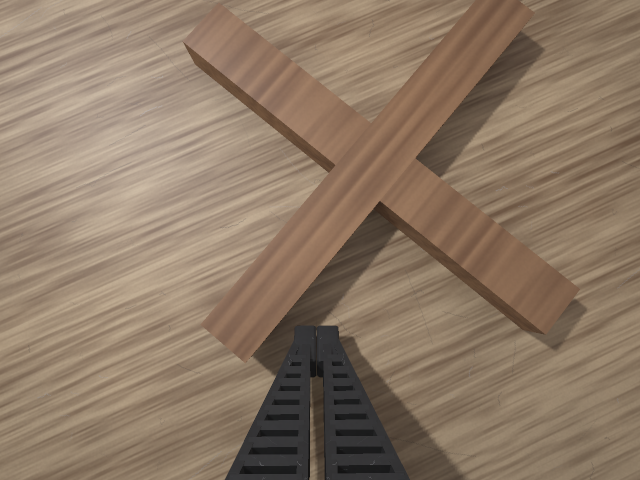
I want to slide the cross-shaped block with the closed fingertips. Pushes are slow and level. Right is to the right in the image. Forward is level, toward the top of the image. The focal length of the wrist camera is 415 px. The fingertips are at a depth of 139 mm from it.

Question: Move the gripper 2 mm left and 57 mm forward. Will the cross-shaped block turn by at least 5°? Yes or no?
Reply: Yes
